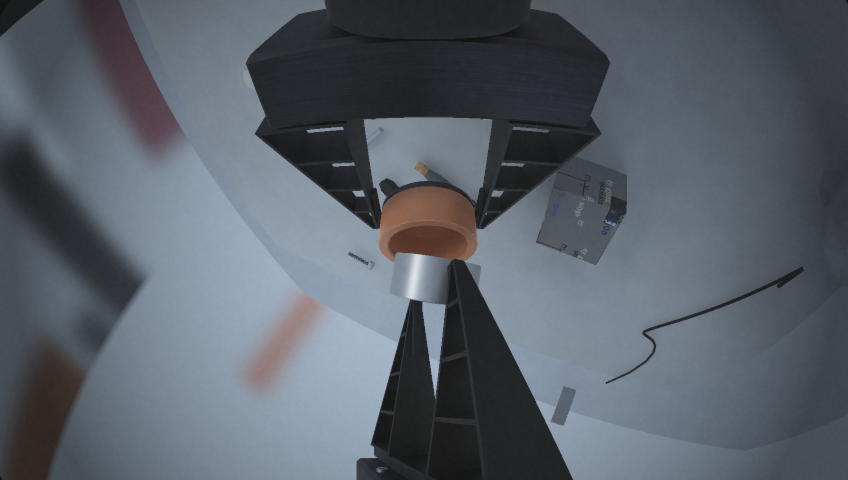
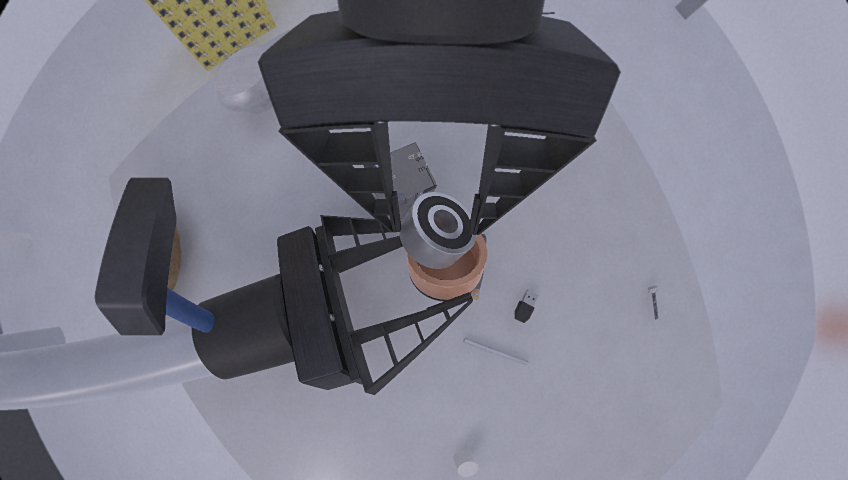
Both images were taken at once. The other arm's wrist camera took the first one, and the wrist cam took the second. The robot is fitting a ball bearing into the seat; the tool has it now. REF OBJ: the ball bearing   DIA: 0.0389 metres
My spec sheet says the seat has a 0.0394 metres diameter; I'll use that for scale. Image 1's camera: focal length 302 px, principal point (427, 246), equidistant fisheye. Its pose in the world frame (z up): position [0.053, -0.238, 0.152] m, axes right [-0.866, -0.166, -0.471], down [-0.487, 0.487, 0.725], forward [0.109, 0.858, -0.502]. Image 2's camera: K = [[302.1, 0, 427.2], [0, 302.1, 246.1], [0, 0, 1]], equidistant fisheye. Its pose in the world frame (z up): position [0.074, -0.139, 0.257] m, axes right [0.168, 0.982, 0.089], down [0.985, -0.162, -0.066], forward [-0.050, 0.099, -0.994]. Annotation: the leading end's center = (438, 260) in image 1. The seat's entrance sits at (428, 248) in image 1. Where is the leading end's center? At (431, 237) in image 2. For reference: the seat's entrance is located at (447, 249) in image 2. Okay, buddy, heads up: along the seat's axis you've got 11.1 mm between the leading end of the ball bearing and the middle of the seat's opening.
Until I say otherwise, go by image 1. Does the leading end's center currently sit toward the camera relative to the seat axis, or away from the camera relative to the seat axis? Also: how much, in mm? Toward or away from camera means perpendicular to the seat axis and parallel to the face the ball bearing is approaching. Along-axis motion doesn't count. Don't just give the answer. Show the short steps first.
Image 1: leading end at (438, 260), seat at (428, 248)
Image 2: leading end at (431, 237), seat at (447, 249)
Let g be the gap along the axis, d the offset away from image 1's camera, and s the offset to the right in image 1
s ≈ 4.9 mm
In image 1 it looks 5.4 mm out along the axis: 0.87 g + 0.49 d - 0.01 s = 5.4
In image 2 it looks -9.9 mm across the axis (right is positive): 0.88 d - 0.48 s = -9.9
Solving: g = 11.1 mm, d = -8.6 mm
Answer: Toward, 8.6 mm
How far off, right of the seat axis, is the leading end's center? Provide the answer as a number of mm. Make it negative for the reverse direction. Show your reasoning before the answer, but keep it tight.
Leading end at (438, 260), seat at (428, 248)
Gap along the axis ≈ 11.1 mm
Pushed straight in, it lands at (438, 239)
Its miss has a component of 10.1 px right
Scale that way ≈ 2.08 px/mm
Offset = 10.1 / 2.08 = 4.9 mm
Answer: 4.9
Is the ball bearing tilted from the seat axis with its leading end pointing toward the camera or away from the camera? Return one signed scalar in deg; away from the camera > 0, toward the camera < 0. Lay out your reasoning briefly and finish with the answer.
If it were straight, the ball bearing would be seen about 63° from end-on
It's seen about 86° from end-on
Its back end leans 86 - 63 = 23° away from the camera, so its leading end points toward the camera
Answer: -23
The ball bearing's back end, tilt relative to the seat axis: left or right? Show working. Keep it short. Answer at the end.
Leading end at (438, 260)
10 mm back along its center line: (435, 282)
If it were straight, that would be at (438, 280)
The difference has a component of 3.8 px left
At about 2.26 px/mm, that's 3.8 / 2.26 = 1.7 mm
Its back end leans asin(1.7 / 10) = 10° that way, so its leading end points right
Answer: Left
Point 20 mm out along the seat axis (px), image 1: (428, 286)
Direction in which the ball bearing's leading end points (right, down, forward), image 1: [0.16, -0.98, 0.10]
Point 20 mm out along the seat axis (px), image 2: (449, 230)
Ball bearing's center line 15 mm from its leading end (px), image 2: (443, 224)
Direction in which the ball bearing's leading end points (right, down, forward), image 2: [-0.42, 0.47, 0.78]
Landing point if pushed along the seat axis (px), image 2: (431, 248)
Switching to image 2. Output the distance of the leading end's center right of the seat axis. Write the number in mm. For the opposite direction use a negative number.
-9.9
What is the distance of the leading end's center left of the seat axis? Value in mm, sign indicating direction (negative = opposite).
9.9
